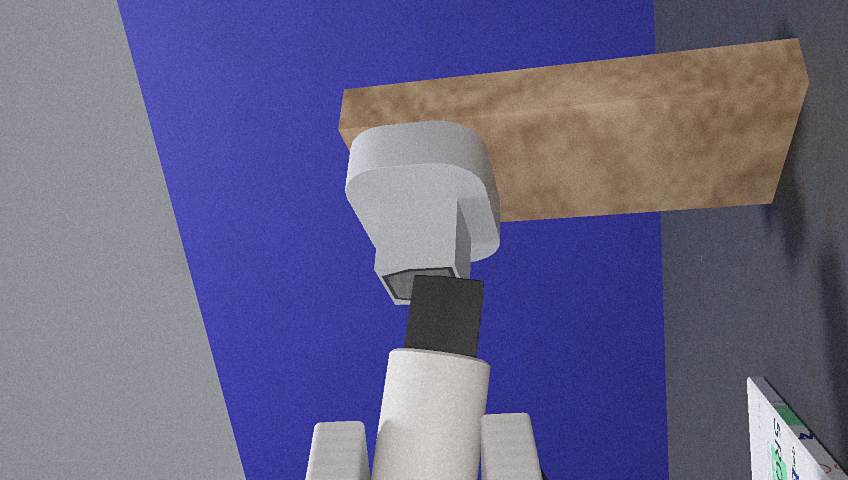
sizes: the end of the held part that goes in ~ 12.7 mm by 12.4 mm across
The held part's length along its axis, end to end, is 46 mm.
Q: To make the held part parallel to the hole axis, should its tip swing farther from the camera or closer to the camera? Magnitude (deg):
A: farther, 15 degrees
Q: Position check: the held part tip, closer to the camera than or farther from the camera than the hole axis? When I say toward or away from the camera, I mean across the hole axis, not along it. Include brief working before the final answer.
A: Tip at (449, 284), hole at (423, 286)
Gap along the axis ≈ 6.9 mm
Pushed straight in, it lands at (451, 250)
Its miss has a component of 36.5 px closer to the camera
Scale that way ≈ 2.38 px/mm
Offset = 36.5 / 2.38 = 15.3 mm
Answer: closer
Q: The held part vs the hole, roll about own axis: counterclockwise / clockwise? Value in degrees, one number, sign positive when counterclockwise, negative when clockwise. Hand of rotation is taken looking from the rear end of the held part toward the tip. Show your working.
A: Across its tip, its midline runs from (416, 280) to (483, 288)
Matched to the hole, that would run from (417, 281) to (483, 286)
So it's rolled about 10° clockwise
Answer: -10
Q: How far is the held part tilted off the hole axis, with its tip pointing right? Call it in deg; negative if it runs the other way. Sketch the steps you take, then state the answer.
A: Tip at (449, 284)
30 mm back along its center line: (427, 453)
If it were straight, that would be at (442, 449)
The difference has a component of 14.3 px left
At about 6.0 px/mm, that's 14.3 / 6.0 = 2.4 mm
Its rear end leans asin(2.4 / 30) = 5° that way, so its tip points right
Answer: 5
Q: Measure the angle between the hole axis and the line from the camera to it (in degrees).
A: 64 degrees
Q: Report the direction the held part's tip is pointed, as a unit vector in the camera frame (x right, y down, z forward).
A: [0.14, -0.96, 0.26]
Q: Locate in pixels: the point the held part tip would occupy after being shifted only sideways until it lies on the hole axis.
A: (421, 317)
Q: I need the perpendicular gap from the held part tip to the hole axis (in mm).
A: 16.2 mm
